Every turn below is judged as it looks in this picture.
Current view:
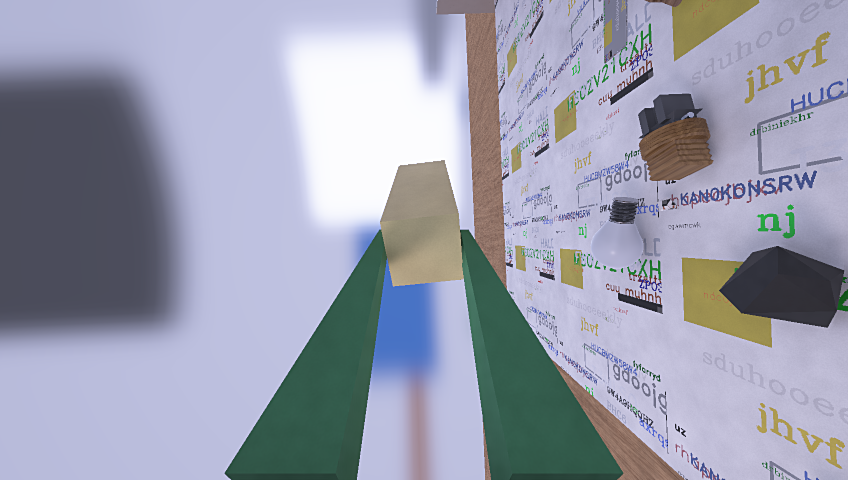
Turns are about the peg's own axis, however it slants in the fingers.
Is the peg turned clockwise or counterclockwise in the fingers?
Counterclockwise
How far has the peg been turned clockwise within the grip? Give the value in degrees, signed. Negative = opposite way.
-7
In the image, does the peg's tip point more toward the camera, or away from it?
Away
